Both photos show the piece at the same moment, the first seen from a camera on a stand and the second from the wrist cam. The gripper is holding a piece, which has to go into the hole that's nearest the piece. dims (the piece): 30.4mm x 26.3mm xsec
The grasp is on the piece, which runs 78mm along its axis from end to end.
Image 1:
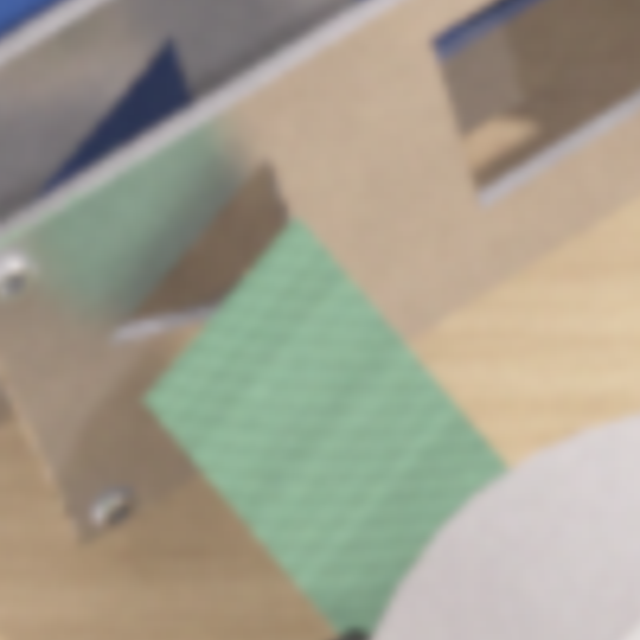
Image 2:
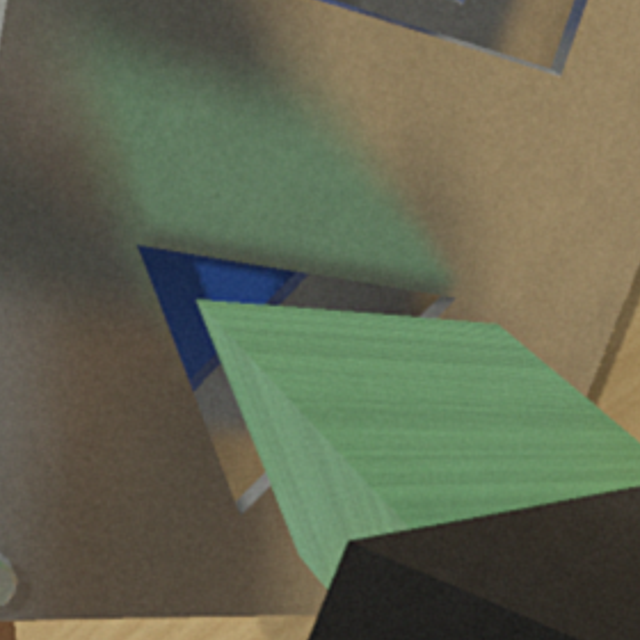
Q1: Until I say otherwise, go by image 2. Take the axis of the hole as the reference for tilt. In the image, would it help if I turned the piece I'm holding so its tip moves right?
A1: Yes

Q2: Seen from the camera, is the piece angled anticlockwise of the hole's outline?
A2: Yes

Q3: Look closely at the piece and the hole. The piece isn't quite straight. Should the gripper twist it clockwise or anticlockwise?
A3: clockwise

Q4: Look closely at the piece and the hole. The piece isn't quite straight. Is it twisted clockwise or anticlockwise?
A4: anticlockwise

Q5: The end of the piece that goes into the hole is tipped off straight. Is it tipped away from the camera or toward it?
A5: toward

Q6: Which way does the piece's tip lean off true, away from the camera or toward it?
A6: Toward

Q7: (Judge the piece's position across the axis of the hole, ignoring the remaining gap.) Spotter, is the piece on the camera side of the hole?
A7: No

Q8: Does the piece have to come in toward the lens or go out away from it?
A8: in

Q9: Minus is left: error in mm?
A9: 2 mm

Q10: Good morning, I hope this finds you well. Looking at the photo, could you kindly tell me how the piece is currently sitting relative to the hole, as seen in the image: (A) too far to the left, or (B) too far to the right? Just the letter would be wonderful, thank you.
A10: B

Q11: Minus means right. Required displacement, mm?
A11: 2 mm
